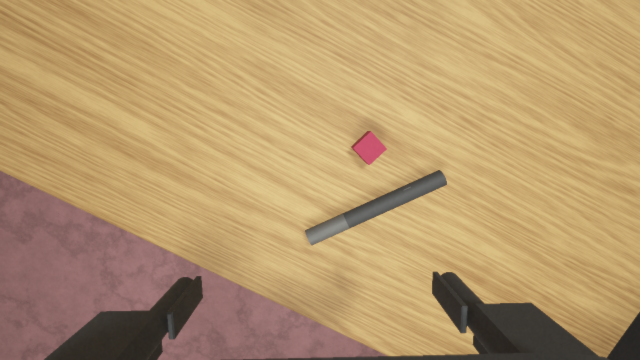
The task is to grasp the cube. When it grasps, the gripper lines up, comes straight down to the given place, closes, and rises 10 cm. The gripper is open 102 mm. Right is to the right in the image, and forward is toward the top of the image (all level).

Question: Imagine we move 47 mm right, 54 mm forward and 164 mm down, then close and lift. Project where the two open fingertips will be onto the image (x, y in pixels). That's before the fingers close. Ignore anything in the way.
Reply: (311, 146) and (421, 145)

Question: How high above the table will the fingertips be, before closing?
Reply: 9 mm

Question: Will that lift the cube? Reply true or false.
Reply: true
